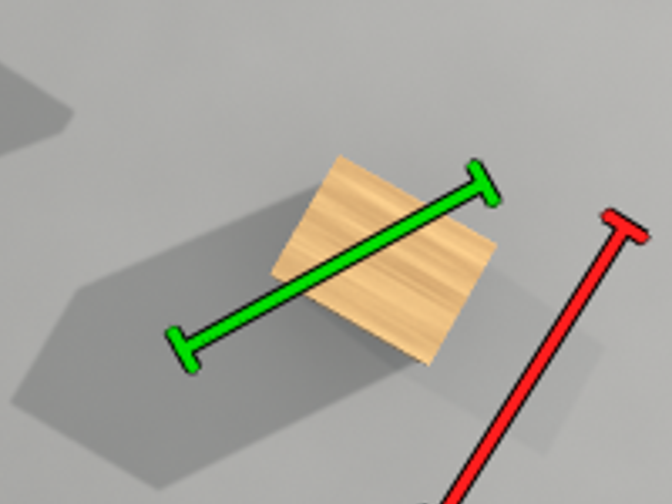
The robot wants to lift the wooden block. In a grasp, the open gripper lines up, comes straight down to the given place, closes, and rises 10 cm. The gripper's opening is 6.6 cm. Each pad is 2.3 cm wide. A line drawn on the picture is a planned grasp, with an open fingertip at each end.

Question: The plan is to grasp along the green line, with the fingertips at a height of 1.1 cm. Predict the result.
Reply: It's held firmly, and lifts cleanly.
